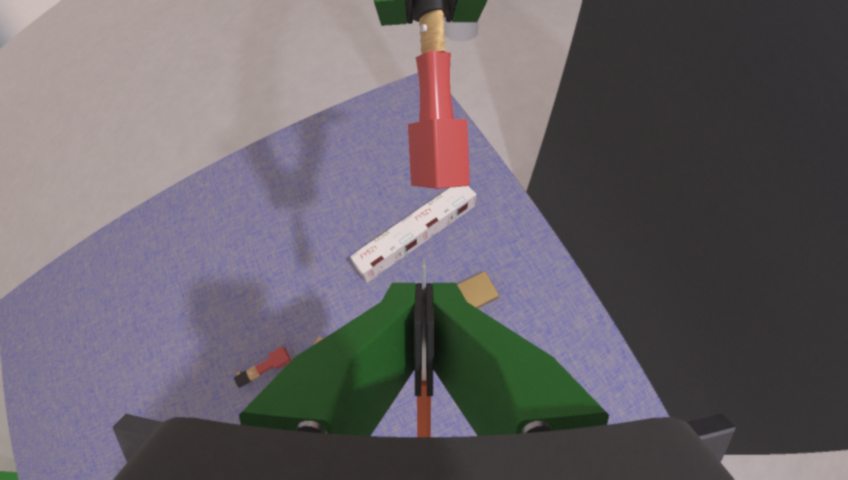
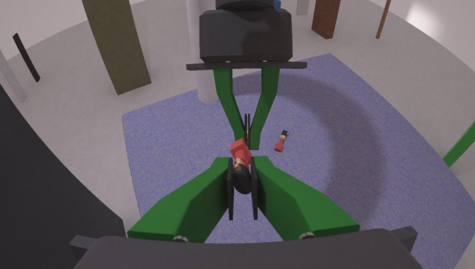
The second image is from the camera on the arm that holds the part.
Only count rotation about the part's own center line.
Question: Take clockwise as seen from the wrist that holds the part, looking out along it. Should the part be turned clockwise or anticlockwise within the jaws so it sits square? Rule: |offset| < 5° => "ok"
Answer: clockwise

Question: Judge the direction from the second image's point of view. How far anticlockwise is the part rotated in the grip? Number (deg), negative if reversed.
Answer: 27

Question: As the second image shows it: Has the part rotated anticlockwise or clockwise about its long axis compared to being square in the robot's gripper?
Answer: anticlockwise
